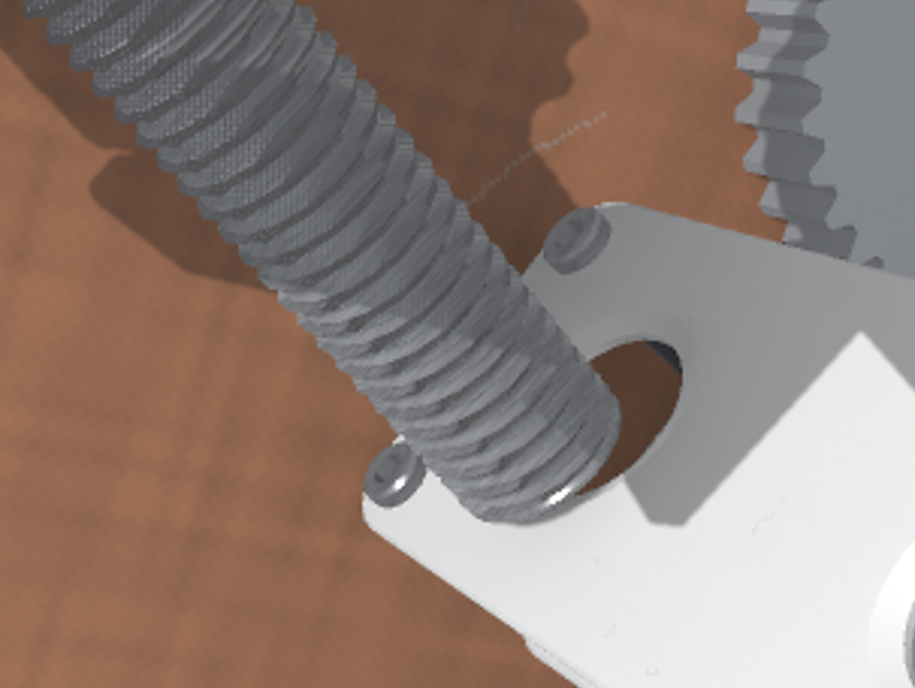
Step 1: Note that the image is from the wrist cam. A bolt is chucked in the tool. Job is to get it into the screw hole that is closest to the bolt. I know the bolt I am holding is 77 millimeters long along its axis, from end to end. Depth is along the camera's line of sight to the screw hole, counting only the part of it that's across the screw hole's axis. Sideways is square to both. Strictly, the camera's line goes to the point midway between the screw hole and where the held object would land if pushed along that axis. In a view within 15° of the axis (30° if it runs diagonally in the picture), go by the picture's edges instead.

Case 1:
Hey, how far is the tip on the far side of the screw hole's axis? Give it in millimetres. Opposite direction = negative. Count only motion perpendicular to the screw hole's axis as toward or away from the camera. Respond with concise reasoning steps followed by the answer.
Tip at (541, 455), screw hole at (590, 409)
Gap along the axis ≈ 3.2 mm
Pushed straight in, it lands at (565, 475)
Its miss has a component of 27.3 px toward the camera
Scale that way ≈ 7.0 px/mm
Offset = 27.3 / 7.0 = 3.9 mm
Final answer: -3.9
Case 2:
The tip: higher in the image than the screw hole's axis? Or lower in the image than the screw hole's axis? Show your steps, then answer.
Tip at (541, 455), screw hole at (590, 409)
Gap along the axis ≈ 3.2 mm
Pushed straight in, it lands at (565, 475)
Its miss has a component of 67.2 px down in the image
Scale that way ≈ 11.9 px/mm
Offset = 67.2 / 11.9 = 5.6 mm
Final answer: lower
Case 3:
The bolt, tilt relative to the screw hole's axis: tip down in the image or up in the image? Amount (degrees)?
down, 8°
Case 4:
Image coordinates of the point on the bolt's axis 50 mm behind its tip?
(173, 16)
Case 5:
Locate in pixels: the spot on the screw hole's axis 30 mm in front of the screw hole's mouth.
(359, 203)
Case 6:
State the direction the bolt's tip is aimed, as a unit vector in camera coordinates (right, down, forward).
[0.65, 0.62, 0.44]
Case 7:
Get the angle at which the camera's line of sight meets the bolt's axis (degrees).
55°
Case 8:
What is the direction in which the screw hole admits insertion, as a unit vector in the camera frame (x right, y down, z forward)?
[0.74, 0.52, 0.43]
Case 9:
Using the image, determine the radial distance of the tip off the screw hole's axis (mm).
6.9 mm
